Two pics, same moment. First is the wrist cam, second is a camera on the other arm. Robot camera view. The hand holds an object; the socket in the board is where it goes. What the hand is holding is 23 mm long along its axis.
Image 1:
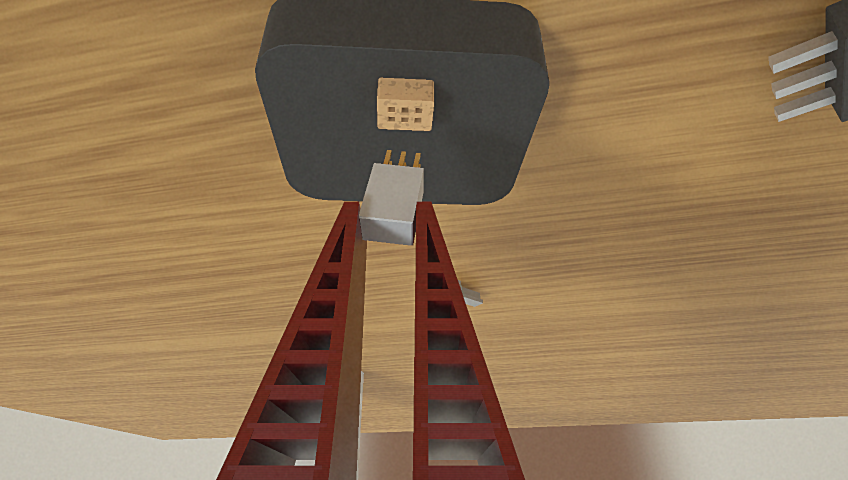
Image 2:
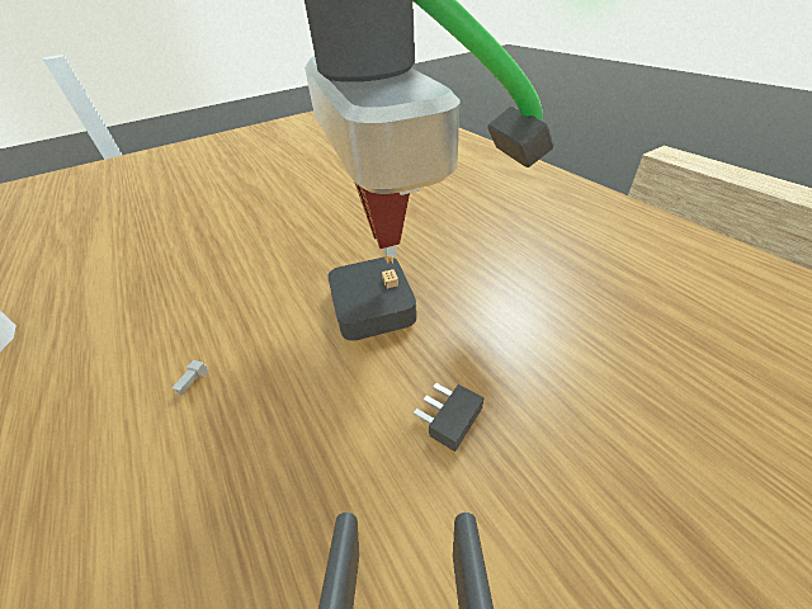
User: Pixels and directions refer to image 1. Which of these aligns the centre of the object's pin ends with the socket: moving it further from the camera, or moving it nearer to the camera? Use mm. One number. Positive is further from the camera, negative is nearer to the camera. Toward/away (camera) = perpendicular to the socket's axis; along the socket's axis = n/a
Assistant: 0.9
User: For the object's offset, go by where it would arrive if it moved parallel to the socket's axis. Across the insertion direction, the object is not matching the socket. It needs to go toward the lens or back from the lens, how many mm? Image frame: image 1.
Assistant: Back from the lens, 0.9 mm.
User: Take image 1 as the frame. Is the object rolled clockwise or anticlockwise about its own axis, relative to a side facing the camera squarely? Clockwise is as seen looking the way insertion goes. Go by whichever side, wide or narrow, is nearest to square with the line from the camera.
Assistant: anticlockwise
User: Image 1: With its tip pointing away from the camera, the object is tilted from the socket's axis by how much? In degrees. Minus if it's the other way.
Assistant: 8.4
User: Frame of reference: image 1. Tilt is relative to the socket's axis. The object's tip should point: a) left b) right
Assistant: a
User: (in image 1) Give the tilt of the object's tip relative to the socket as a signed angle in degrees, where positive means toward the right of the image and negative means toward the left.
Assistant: +8.3°
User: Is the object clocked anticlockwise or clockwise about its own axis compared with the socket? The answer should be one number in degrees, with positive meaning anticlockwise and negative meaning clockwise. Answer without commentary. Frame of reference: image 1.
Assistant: 3.4
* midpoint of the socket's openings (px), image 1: [405, 115]
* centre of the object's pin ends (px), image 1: [403, 158]
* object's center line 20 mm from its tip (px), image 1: [389, 220]
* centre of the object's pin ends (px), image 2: [389, 261]
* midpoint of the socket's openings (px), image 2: [389, 275]
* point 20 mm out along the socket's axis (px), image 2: [387, 256]
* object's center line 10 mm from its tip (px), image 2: [389, 250]
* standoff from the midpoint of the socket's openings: 14.9 mm
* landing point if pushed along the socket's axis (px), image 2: [390, 275]
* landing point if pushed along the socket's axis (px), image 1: [405, 113]
